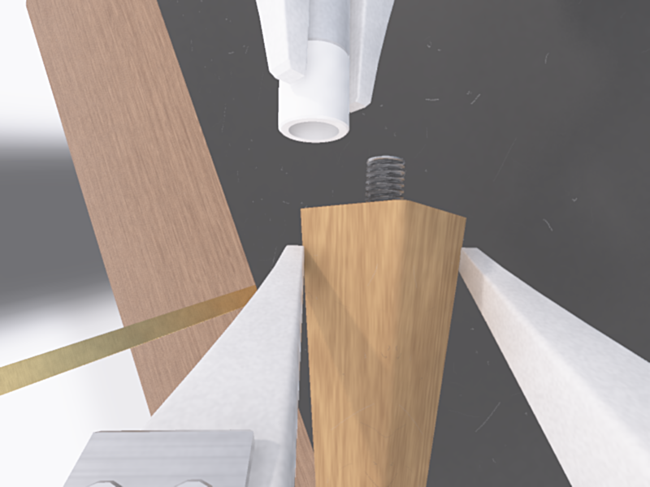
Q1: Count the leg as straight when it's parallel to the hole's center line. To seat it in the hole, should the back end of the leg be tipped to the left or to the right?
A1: right
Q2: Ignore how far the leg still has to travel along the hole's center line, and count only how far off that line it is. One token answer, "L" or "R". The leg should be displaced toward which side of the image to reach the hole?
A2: L
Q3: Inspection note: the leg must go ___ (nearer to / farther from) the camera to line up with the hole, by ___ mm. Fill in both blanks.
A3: Nearer to, 18 mm
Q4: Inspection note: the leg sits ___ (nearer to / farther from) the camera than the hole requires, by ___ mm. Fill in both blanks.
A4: Farther from, 18 mm
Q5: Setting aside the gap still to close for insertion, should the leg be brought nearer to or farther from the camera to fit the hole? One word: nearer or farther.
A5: nearer
